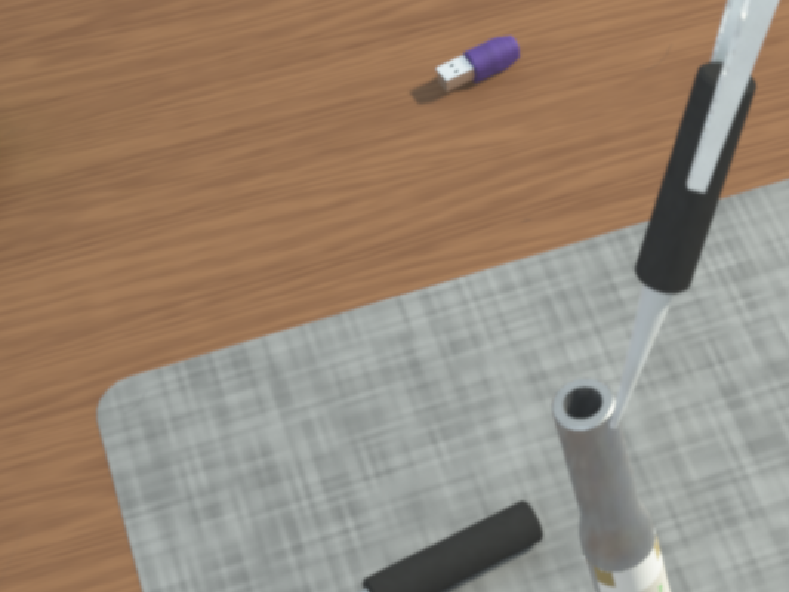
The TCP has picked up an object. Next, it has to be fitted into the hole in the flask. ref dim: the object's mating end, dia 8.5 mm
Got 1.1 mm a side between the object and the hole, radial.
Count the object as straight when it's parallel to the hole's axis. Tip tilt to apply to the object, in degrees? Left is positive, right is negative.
-27°
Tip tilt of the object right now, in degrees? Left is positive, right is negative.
+27°
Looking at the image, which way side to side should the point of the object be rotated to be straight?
Right
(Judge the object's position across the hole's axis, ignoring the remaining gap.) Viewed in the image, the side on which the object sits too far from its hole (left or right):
Right
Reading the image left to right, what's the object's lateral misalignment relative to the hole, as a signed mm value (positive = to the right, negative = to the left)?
+6.1 mm
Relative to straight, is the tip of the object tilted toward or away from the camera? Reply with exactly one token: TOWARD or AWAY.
TOWARD
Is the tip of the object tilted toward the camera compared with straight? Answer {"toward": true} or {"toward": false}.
{"toward": true}
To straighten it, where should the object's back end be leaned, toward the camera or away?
It should be leaned toward the camera.
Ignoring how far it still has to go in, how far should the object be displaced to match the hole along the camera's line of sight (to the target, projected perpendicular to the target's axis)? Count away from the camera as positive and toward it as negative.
+13.1 mm
